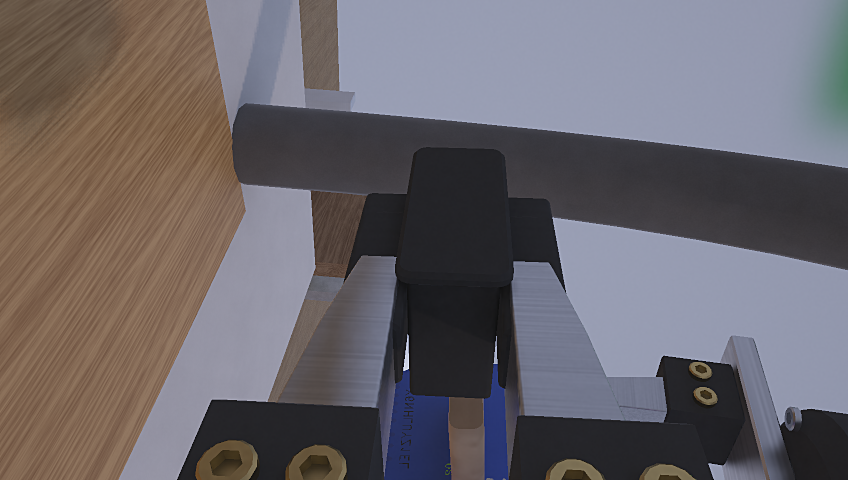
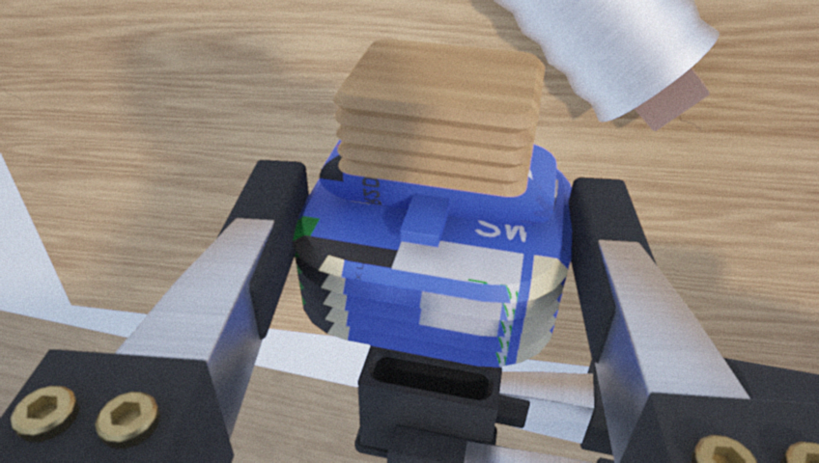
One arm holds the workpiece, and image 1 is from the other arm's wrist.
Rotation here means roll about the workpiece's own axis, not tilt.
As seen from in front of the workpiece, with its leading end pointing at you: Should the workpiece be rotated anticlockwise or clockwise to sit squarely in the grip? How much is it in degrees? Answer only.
clockwise, 9°
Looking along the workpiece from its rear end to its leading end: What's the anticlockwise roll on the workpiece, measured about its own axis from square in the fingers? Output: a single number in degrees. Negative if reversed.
-9
